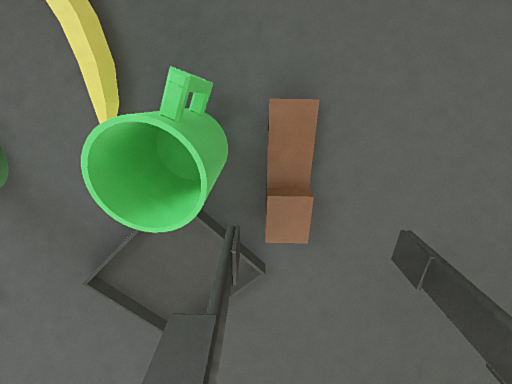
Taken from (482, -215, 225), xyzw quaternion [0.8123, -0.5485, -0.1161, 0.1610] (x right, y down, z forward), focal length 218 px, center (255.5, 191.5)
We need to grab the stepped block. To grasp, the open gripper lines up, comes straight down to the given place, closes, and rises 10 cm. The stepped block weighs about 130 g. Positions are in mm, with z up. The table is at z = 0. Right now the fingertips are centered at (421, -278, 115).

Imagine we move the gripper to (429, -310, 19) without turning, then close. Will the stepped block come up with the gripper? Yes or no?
No

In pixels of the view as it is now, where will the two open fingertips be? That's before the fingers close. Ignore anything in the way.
(280, 188) and (372, 191)

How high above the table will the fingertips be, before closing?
19 mm
